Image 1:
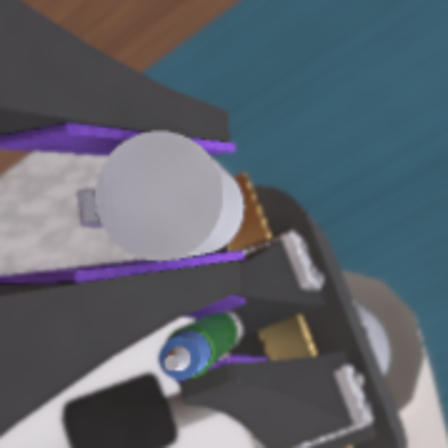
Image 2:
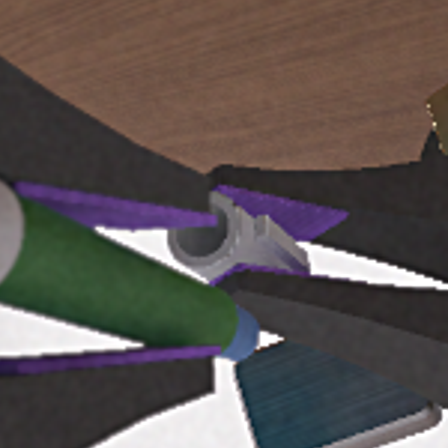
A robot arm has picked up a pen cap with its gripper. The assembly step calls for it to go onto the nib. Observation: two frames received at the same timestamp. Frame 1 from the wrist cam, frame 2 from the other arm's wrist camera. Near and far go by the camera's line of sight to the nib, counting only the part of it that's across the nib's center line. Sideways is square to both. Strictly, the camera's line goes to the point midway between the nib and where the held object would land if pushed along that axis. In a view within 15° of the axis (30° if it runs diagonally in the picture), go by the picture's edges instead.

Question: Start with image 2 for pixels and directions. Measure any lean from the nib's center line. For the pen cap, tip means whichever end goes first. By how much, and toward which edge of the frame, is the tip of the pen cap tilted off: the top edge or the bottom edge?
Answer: 3° toward the top edge
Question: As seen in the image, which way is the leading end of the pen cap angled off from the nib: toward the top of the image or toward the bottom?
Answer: top
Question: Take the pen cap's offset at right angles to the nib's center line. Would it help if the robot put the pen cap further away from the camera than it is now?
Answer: No
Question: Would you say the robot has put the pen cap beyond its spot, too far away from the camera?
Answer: Yes
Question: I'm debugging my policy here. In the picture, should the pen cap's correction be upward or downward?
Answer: Downward
